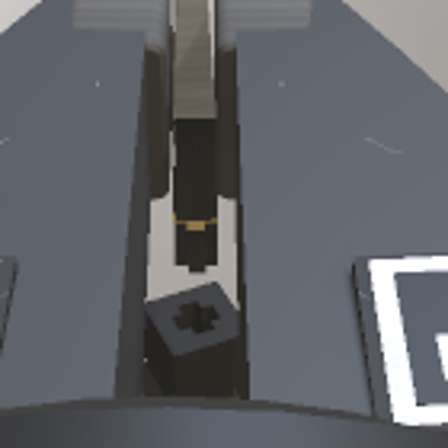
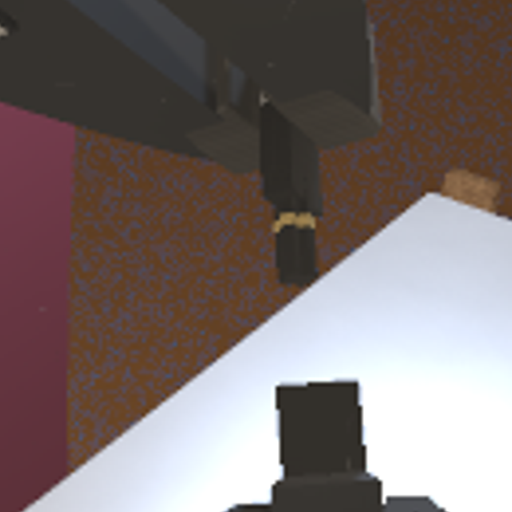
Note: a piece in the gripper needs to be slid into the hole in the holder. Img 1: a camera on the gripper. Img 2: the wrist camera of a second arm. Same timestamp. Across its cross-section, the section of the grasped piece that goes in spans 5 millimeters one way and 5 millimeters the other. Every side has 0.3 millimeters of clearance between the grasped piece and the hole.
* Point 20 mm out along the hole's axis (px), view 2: [308, 252]
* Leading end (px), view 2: [297, 280]
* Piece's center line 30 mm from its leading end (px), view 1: [192, 52]
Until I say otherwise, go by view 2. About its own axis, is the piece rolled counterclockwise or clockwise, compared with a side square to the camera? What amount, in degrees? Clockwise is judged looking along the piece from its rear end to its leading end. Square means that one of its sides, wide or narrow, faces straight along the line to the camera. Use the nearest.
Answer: Unclear from this view: probably between 64.0 deg clockwise and 16.0 deg clockwise. I'd look again from closer, or from another side.
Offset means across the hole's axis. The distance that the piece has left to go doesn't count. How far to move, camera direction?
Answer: 3.9 mm away from the camera.
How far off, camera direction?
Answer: 3.9 mm too close to the camera.
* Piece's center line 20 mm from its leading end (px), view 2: [289, 145]
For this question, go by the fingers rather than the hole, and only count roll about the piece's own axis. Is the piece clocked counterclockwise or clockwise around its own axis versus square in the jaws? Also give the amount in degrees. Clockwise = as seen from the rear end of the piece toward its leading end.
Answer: Counterclockwise, 2.1 deg
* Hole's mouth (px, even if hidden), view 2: [318, 394]
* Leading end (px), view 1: [196, 260]
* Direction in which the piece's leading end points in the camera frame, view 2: [0.12, 0.85, -0.52]
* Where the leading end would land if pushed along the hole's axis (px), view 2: [305, 386]
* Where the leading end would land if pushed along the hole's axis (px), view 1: [198, 341]
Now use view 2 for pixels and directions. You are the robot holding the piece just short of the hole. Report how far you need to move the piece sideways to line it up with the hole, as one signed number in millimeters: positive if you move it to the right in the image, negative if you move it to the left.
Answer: +1.6 mm
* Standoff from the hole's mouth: 14.4 mm
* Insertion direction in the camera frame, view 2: [0.12, 0.85, -0.52]
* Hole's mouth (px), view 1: [196, 317]
